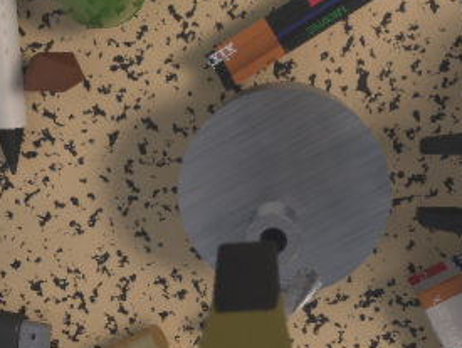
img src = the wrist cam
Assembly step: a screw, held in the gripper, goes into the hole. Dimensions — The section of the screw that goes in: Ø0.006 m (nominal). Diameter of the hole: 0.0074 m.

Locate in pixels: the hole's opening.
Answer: (273, 240)
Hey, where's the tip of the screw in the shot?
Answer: (308, 282)
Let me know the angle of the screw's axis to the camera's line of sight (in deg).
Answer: 20°
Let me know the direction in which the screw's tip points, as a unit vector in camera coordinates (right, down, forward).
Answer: [0.35, -0.05, 0.93]
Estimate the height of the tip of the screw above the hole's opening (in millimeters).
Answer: 34.8 mm
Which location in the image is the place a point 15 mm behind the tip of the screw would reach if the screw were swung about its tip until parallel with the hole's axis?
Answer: (311, 311)
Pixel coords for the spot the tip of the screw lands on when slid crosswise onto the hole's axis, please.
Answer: (270, 291)
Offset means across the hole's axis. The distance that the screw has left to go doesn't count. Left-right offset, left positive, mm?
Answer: -8.0 mm
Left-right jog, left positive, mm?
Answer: 8.0 mm
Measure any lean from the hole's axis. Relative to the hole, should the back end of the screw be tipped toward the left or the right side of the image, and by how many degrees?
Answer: Toward the right side, 18 degrees
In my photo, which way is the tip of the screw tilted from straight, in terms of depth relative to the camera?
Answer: Away from the camera
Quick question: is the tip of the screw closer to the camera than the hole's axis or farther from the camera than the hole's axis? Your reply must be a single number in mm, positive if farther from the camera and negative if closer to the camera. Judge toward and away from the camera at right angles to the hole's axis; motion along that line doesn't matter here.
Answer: -1.9
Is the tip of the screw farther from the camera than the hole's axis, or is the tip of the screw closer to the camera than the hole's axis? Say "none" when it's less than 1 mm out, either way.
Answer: closer
